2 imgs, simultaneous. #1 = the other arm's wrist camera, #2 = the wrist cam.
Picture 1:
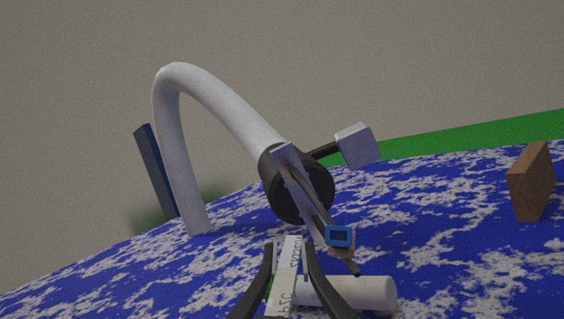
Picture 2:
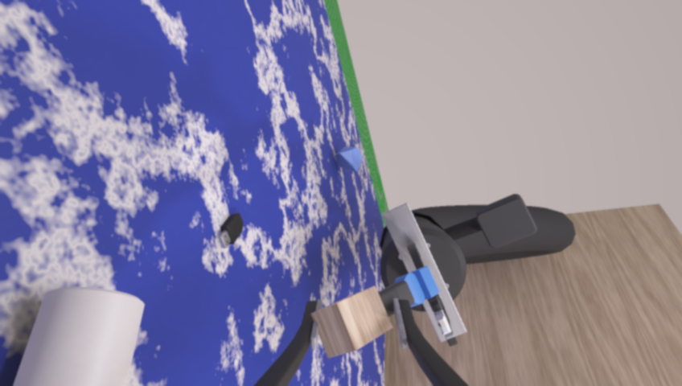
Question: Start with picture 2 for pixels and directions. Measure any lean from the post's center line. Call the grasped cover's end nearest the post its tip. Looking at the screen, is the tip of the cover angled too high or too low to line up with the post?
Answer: Too high
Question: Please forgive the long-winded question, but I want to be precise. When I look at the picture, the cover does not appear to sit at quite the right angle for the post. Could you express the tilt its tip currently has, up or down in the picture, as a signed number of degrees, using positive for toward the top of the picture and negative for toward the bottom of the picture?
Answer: +9°
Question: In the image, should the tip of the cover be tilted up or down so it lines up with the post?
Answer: down
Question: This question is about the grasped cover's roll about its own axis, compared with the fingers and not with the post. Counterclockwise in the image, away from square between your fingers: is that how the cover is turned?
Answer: Yes
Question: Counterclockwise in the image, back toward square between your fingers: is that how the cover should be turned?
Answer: No
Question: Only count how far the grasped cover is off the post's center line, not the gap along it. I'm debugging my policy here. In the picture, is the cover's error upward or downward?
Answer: Upward
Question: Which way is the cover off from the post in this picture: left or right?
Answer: left
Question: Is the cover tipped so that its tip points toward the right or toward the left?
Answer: Its tip points toward the right.
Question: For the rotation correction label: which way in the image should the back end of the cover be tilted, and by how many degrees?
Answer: Right, 31°
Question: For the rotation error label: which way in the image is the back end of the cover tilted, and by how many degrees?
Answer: Left, 31°
